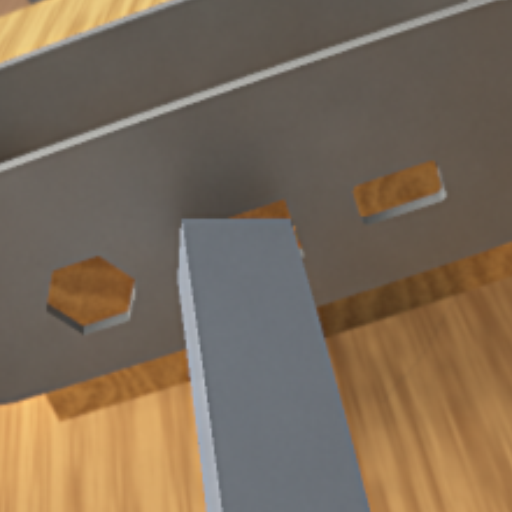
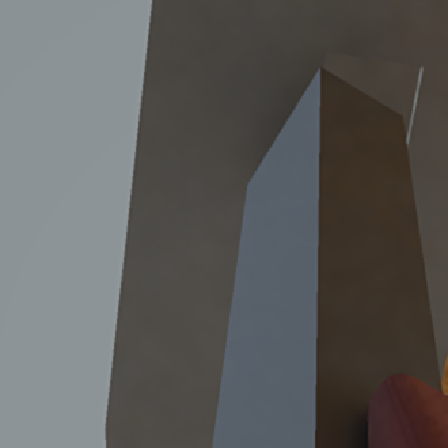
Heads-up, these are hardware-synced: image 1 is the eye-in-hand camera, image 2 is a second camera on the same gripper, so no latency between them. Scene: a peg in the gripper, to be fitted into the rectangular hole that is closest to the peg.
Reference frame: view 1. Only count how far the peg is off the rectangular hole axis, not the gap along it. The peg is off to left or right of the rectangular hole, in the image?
Left
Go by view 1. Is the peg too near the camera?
Yes
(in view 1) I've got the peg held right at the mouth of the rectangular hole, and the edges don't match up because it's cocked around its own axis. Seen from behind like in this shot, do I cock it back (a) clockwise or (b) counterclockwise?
b
